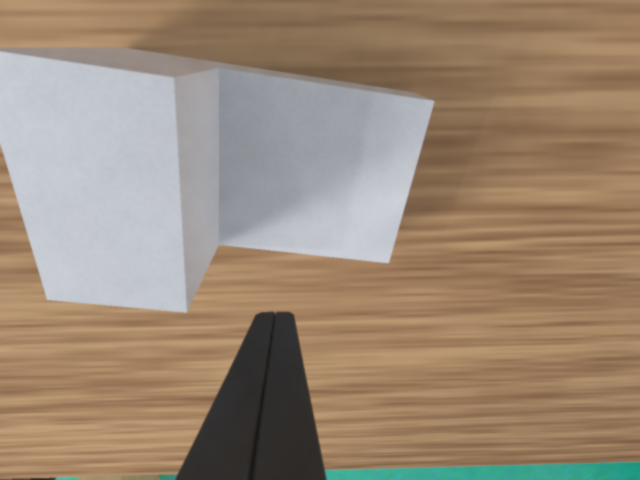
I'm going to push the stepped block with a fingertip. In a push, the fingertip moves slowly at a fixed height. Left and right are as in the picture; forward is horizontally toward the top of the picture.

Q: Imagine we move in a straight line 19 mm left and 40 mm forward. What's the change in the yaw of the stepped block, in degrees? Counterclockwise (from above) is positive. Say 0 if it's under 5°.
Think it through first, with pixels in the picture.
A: The push goes from (275, 318) to (167, 167).
In the picture, it goes mostly up.
The center of mass is at (226, 167). Projected to the push's height, it's at (208, 192).
The push's line passes left of the center of mass.
Pushing up, left of the center of mass, turns it clockwise.
Answer: -17
